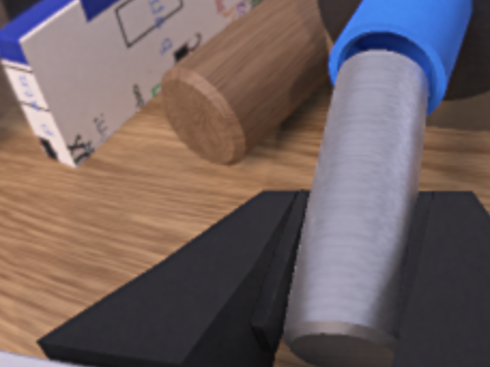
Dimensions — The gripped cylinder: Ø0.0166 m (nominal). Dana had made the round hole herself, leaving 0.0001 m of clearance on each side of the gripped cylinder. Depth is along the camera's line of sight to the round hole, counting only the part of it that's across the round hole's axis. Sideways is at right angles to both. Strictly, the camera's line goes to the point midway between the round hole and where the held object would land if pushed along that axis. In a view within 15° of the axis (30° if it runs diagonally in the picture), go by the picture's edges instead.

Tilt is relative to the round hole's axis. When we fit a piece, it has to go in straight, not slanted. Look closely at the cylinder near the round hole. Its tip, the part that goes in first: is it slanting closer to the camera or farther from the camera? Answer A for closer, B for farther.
A

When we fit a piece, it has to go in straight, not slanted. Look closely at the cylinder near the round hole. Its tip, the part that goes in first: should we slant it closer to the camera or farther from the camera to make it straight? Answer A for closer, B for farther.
B

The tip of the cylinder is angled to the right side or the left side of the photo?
It is angled to the left side.
